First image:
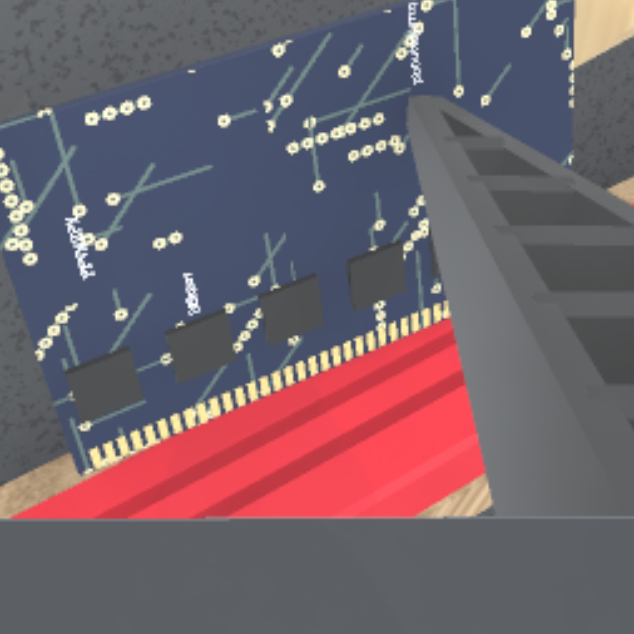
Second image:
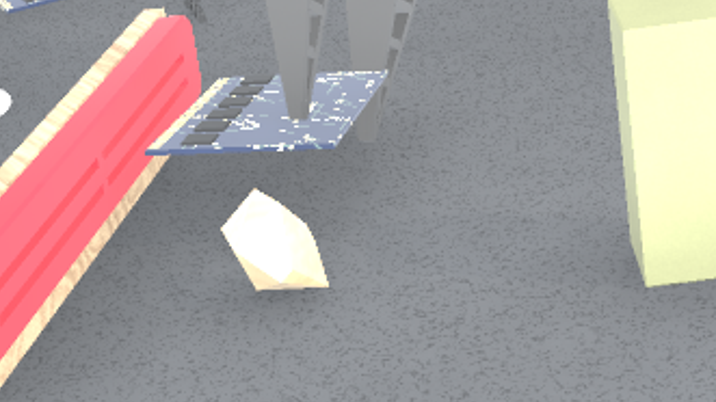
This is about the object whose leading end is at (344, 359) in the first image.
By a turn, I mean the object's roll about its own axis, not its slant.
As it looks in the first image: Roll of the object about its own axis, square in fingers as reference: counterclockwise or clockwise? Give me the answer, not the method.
counterclockwise

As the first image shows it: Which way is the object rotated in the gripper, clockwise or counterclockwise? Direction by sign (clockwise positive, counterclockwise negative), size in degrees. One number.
-23
